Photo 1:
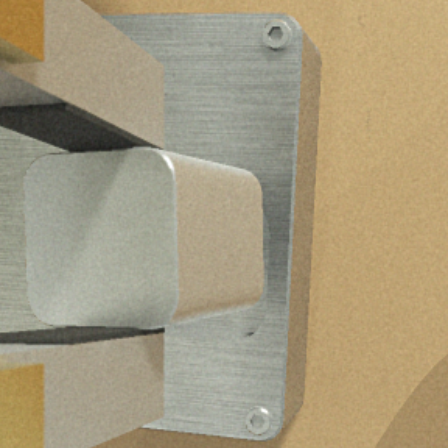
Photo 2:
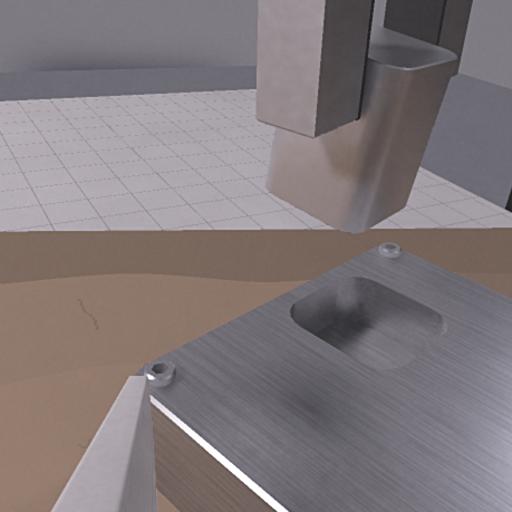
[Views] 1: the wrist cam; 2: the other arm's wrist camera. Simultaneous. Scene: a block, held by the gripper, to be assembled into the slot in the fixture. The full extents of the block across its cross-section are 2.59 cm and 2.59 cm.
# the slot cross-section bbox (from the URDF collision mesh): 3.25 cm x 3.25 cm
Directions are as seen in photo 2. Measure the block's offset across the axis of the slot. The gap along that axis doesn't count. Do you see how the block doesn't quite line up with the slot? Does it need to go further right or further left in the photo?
It needs to go further right.

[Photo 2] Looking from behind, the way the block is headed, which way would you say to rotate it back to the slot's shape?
Clockwise.

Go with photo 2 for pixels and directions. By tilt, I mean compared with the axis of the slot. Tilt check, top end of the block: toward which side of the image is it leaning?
Right

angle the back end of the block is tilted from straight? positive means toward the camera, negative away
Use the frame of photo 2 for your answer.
+4°

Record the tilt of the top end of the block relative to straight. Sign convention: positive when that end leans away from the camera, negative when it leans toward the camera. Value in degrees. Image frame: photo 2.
-4°
